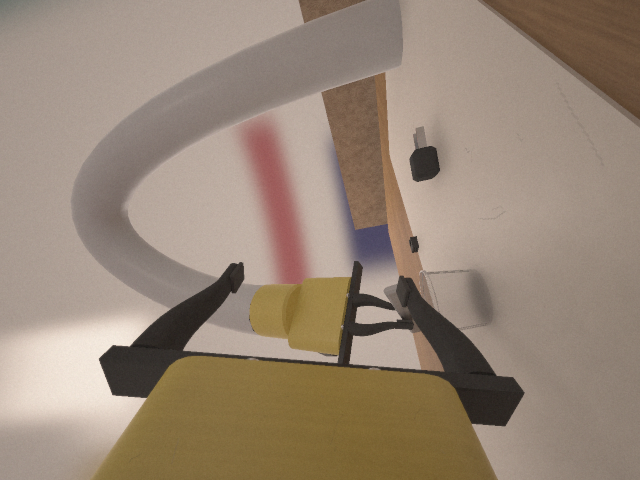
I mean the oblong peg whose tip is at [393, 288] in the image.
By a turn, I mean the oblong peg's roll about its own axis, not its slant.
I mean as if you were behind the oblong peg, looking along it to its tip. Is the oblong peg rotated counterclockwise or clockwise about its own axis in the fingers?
Clockwise
